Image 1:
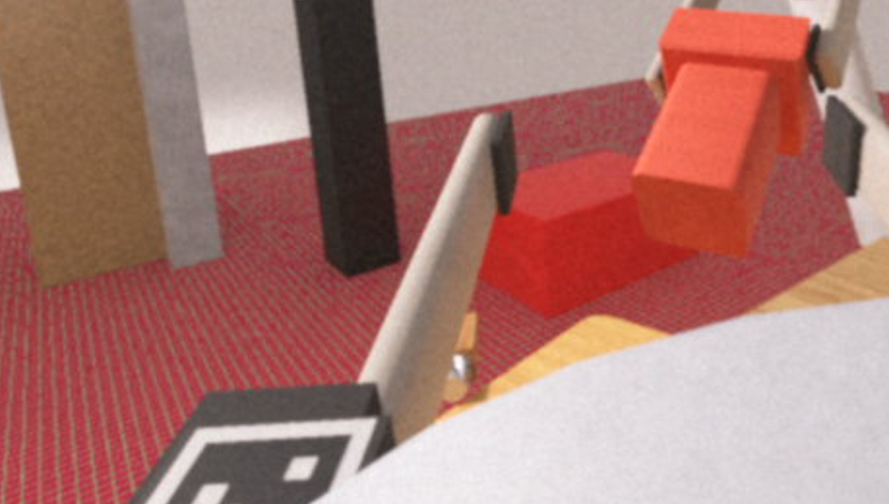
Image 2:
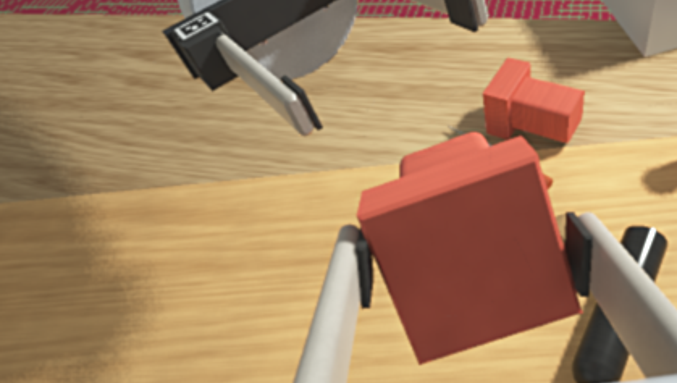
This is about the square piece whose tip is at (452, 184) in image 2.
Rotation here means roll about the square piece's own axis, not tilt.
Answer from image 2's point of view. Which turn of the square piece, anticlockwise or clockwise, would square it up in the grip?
clockwise
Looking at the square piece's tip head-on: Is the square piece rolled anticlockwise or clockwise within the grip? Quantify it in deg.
clockwise, 17°
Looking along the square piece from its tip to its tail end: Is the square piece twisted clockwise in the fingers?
yes
